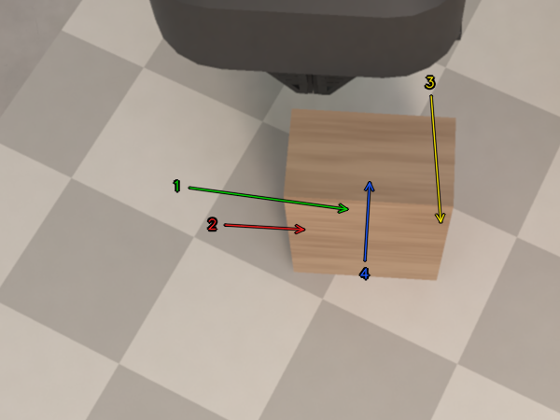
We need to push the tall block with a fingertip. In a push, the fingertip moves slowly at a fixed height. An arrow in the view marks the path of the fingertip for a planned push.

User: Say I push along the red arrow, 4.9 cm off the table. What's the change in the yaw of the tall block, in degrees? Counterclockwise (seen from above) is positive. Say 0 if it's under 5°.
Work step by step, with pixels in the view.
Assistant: The push goes from [225, 224] to [303, 229].
In the view, it goes mostly right.
The center of mass is at [369, 200]. Projected to the push's height, it's at [369, 191].
The push's line passes below the center of mass.
Pushing right, below the center of mass, turns it counterclockwise.
Answer: 21
